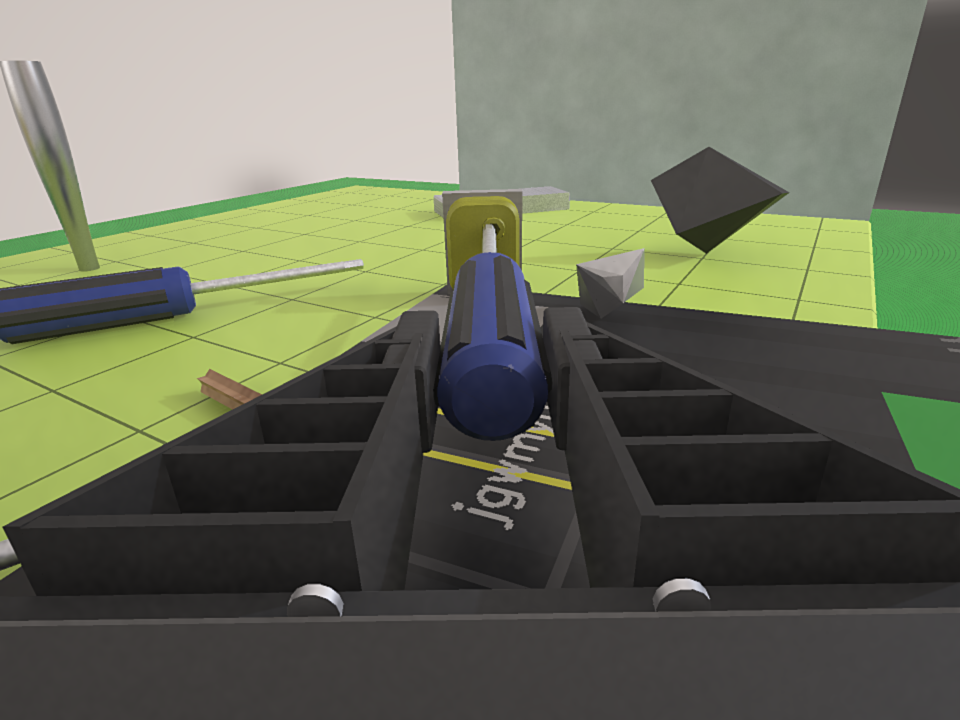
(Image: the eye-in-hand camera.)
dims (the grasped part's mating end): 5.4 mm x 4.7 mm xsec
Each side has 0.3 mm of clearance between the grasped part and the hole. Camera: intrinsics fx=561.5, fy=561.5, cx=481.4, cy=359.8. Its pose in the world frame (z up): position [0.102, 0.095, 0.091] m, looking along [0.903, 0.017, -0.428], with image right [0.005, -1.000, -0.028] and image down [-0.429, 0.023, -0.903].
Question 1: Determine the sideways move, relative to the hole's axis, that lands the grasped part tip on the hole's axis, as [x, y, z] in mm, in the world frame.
[0.0, -2.1, -0.4]
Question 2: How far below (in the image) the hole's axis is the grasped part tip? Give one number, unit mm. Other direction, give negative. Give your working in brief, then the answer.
Leading end at x=488, y=229, hole at x=493, y=229
Gap along the axis ≈ 1.6 mm
Pushed straight in, it lands at x=488, y=228
Its miss has a component of 0.7 px toward the top of the picture
Scale that way ≈ 2.22 px/mm
Offset = 0.7 / 2.22 = 0.3 mm
Answer: -0.3
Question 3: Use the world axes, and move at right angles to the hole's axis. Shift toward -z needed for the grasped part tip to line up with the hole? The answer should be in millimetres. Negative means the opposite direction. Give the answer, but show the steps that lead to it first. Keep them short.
Move to the right ≈ 2.1 mm, along [0.00, -1.00, -0.03]
Move toward the bottom of the picture ≈ 0.3 mm, along [0.00, 0.03, -1.00]
z: 2.1 × -0.03 + 0.3 × -1.0 = -0.4 mm
Answer: 0.4
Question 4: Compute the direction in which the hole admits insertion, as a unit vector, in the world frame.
[1.00, 0.00, 0.00]
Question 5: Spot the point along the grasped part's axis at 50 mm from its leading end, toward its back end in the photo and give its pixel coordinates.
x=489, y=258
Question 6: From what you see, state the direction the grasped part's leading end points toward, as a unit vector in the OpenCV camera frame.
[0.01, -0.42, 0.91]
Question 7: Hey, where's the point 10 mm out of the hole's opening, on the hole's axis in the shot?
x=493, y=234
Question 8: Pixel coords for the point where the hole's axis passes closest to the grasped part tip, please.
x=493, y=230
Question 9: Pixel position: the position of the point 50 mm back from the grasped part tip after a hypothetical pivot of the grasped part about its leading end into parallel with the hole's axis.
x=489, y=259
